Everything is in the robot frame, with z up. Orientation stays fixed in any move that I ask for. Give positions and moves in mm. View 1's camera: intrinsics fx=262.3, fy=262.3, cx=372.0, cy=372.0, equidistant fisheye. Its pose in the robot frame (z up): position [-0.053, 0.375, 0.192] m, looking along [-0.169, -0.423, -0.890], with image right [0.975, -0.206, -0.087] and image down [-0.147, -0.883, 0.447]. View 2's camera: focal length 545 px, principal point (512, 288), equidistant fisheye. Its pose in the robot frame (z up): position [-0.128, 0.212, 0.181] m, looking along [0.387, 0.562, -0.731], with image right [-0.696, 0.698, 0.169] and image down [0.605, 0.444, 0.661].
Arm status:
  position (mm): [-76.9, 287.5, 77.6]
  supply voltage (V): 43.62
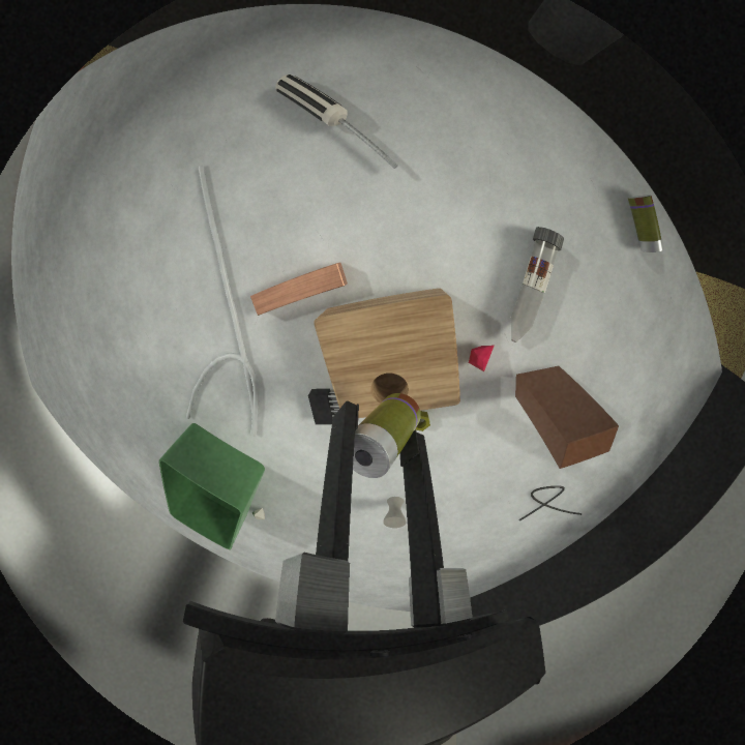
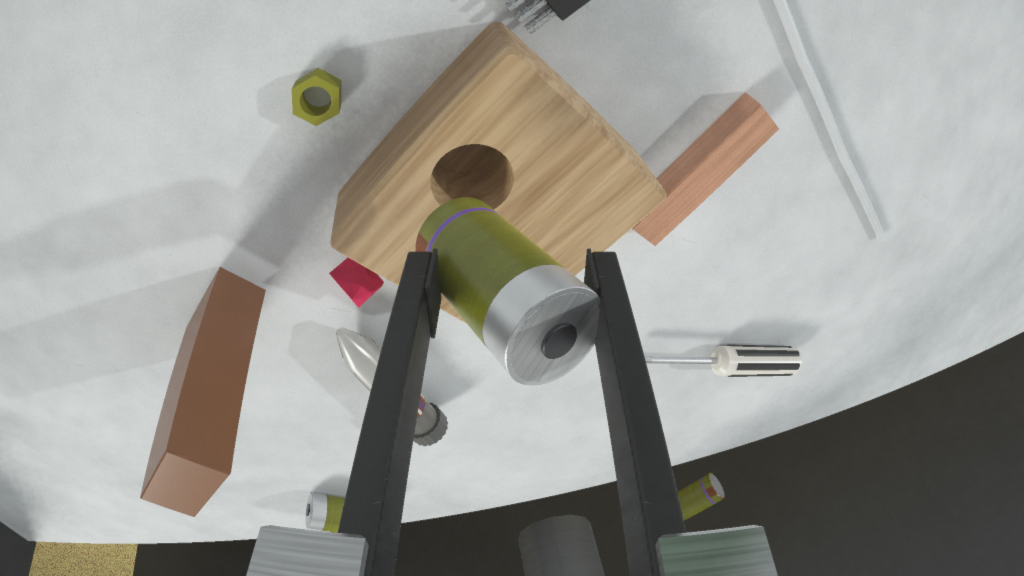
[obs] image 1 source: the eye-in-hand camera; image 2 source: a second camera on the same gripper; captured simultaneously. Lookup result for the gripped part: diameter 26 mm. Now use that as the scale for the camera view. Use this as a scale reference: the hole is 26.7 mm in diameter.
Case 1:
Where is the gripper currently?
[-76.9, 287.5, 77.6]
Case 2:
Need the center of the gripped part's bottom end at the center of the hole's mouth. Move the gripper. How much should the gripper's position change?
[-7.6, 2.6, -25.2]
